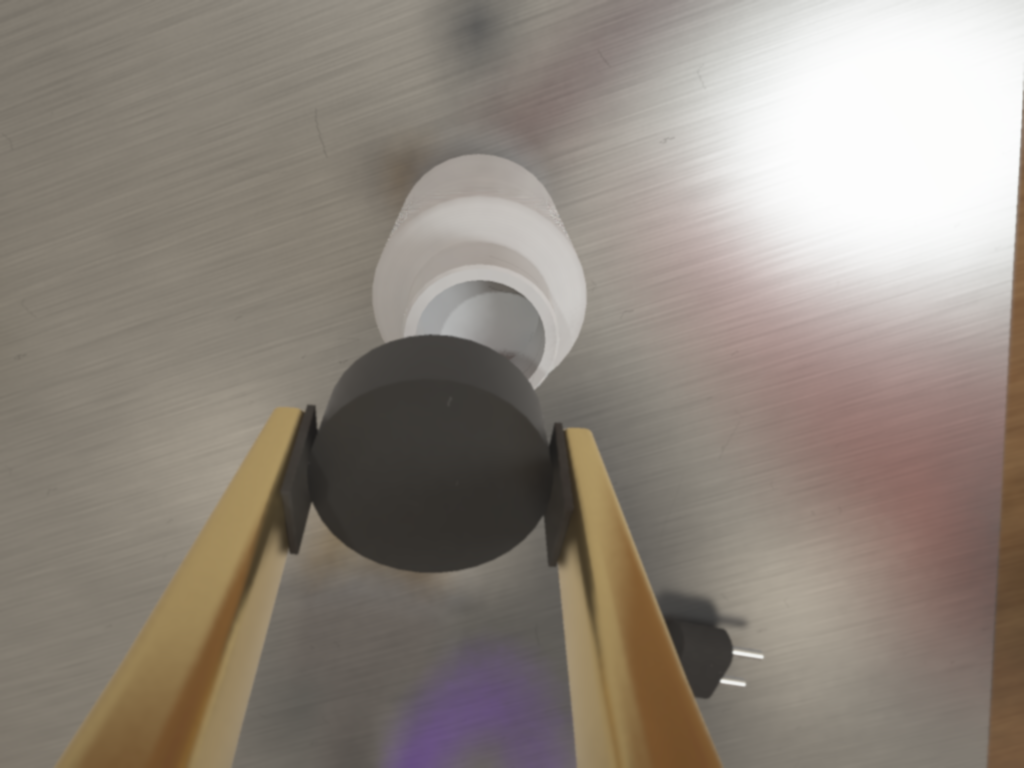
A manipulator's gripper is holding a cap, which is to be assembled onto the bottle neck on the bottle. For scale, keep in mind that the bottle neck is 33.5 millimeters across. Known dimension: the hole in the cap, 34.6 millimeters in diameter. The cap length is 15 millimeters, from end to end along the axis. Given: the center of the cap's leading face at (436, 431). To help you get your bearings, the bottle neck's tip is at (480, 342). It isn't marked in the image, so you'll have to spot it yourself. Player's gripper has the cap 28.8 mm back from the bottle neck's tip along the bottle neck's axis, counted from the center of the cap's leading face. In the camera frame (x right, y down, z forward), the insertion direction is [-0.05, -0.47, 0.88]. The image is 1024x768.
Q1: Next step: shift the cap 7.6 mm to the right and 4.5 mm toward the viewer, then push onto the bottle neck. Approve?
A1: Yes. It's already straight, so go ahead.
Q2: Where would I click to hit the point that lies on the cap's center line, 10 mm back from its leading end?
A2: (433, 466)
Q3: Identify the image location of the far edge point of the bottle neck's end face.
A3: (476, 408)
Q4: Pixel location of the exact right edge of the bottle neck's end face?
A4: (555, 346)
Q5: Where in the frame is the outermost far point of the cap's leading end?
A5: (433, 514)
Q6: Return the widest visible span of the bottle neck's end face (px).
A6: 152
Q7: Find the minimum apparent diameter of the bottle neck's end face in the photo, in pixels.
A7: 138
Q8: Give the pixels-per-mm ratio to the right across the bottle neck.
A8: 4.7
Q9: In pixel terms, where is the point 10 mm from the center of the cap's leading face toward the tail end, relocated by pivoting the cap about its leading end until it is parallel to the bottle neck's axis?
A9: (432, 464)
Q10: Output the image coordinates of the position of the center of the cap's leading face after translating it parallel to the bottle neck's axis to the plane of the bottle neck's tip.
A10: (443, 359)
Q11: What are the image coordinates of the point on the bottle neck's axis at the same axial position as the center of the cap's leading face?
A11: (481, 411)
